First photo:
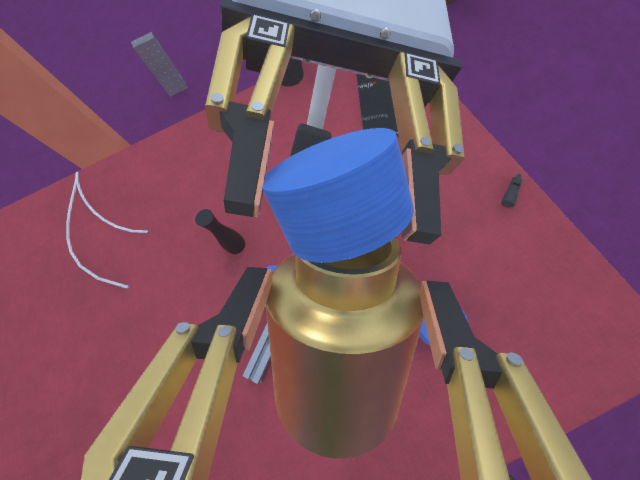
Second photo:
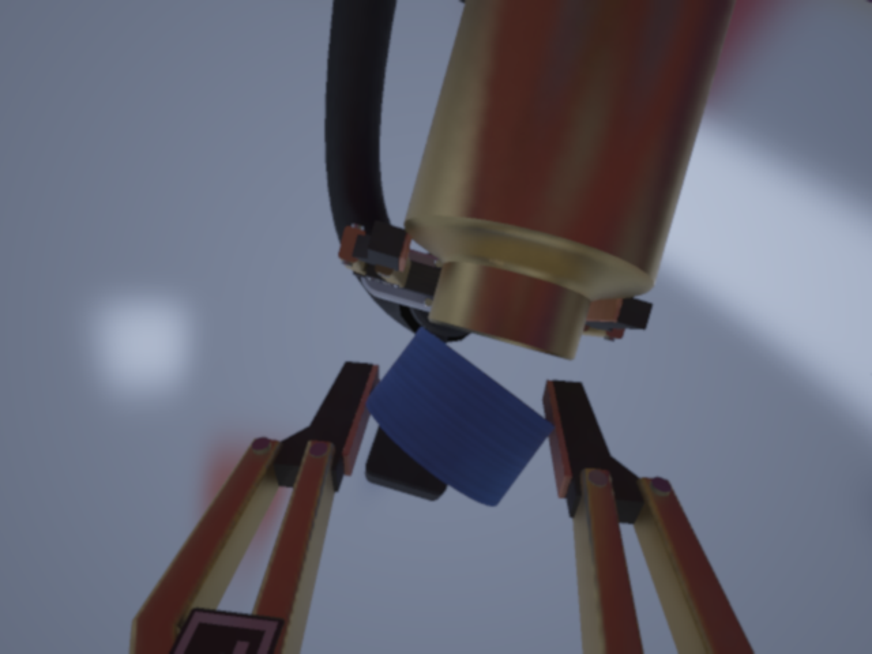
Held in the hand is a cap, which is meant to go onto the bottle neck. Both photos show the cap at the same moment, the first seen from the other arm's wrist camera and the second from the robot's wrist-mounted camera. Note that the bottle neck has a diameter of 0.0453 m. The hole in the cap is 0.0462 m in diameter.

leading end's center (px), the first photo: (349,223)
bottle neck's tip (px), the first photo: (347,242)
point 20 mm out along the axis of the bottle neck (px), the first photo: (351,200)
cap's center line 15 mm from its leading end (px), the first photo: (337,190)
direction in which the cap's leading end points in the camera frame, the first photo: [0.35, 0.81, 0.47]
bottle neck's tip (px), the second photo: (498,340)
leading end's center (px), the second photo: (486,375)
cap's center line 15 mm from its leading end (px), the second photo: (457,413)
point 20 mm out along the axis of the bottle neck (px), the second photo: (481,403)
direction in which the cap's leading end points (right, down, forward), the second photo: [0.60, -0.80, 0.03]
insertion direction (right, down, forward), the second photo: [0.27, -0.96, -0.01]
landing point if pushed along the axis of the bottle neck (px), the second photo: (496,339)
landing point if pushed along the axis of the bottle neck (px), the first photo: (347,247)

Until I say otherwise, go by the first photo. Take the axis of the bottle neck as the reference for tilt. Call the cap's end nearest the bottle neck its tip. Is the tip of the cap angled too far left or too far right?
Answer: Too far right

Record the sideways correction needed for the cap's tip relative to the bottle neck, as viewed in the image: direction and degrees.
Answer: Left, 21°

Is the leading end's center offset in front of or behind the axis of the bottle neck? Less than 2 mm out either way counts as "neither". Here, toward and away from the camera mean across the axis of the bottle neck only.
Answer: in front

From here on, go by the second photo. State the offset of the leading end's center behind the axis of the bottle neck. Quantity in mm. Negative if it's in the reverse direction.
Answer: 3.3

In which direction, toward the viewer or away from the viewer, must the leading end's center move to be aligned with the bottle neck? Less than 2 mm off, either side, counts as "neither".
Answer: toward

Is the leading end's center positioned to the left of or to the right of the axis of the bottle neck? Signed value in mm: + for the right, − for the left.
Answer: -0.9

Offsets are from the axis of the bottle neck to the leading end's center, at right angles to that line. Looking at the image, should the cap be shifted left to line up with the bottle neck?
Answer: No
